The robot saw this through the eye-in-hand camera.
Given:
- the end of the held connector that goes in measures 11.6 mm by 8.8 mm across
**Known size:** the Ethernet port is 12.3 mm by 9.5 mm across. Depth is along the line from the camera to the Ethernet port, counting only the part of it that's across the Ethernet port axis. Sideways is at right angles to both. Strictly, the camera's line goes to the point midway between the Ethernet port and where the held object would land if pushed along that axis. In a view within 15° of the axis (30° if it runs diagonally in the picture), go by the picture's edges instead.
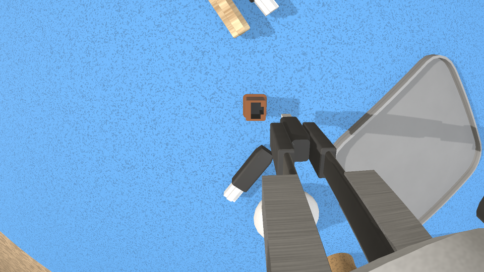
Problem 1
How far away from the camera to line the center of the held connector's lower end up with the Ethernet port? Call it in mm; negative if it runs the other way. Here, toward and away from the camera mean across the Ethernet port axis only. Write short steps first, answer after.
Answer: Tip at [285, 121], Ethernet port at [255, 110]
Gap along the axis ≈ 1.3 mm
Pushed straight in, it lands at [285, 121]
Its miss has a component of 21.2 px farther from the camera
Scale that way ≈ 1.32 px/mm
Offset = 21.2 / 1.32 = 16.1 mm
So: -16.1
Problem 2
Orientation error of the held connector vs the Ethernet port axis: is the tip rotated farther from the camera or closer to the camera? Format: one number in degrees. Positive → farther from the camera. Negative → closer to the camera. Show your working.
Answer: Tip at [285, 121]
50 mm back along its center line: [298, 147]
If it were straight, that would be at [300, 145]
The difference has a component of 0.9 px farther from the camera
At about 1.67 px/mm, that's 0.9 / 1.67 = 0.5 mm
Its back end leans asin(0.5 / 50) = 1° that way, so its tip points closer to the camera
So: -1
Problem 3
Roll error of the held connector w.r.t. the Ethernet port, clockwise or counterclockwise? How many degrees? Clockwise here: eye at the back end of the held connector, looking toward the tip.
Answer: counterclockwise, 2°
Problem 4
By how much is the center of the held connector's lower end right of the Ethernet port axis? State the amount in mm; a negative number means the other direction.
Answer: +16.8
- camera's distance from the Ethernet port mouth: 17.9 cm
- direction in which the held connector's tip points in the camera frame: [0.01, -0.35, 0.94]
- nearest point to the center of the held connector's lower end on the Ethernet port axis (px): [255, 111]
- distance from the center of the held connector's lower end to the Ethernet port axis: 23.2 mm
